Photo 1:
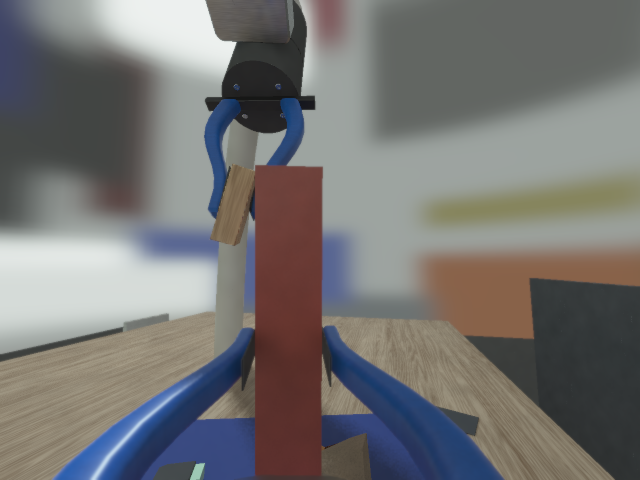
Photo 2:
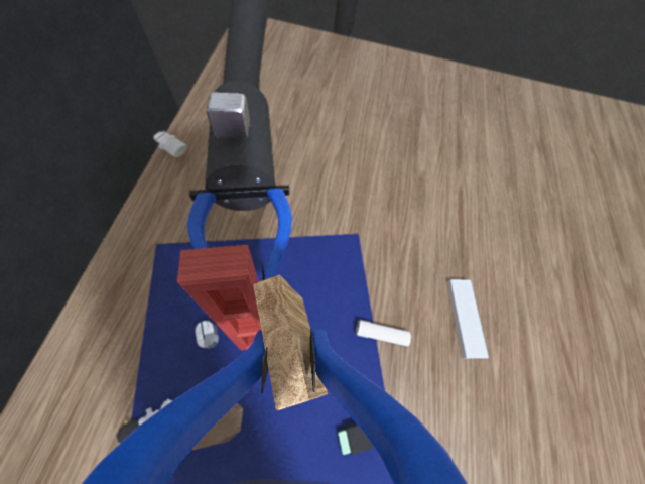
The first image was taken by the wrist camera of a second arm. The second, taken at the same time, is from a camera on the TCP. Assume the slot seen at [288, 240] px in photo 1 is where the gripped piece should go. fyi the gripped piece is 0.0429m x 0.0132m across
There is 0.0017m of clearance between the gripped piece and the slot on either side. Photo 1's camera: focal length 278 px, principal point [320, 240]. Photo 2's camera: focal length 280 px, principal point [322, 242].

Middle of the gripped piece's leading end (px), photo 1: [233, 204]
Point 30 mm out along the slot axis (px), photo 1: [289, 238]
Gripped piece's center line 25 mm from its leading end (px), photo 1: [236, 208]
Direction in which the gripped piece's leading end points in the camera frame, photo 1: [0.23, 0.02, -0.97]
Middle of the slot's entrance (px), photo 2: [230, 305]
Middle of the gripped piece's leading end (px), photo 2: [280, 291]
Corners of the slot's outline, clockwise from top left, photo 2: [204, 292], [238, 289], [250, 314], [224, 318]
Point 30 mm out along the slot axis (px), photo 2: [229, 360]
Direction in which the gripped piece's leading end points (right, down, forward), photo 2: [-0.28, -0.84, 0.46]
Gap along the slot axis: 0.0024 m
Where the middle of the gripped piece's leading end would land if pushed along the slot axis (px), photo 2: [280, 287]
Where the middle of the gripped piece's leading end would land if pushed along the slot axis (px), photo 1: [232, 204]

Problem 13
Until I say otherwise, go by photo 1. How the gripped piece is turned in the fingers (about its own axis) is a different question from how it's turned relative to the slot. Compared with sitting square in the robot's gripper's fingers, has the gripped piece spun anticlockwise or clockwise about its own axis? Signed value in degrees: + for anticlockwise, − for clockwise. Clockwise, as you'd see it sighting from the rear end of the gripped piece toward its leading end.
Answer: 16

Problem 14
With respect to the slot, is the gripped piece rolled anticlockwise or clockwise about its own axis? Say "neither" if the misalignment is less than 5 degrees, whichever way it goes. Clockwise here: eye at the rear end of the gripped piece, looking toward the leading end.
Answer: Anticlockwise

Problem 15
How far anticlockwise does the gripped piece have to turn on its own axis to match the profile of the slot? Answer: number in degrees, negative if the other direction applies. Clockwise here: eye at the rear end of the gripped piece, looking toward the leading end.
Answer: -16

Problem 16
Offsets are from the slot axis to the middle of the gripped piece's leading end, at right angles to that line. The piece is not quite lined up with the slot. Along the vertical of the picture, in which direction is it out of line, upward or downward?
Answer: Upward

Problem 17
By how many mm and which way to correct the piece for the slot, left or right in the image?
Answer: 29.6 mm right

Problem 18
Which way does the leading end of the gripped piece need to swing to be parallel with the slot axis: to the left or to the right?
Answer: Left

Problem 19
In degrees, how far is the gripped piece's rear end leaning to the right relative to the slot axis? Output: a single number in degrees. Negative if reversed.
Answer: -8

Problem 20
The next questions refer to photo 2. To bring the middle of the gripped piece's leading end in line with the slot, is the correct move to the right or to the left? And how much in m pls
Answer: 0.0274 m left
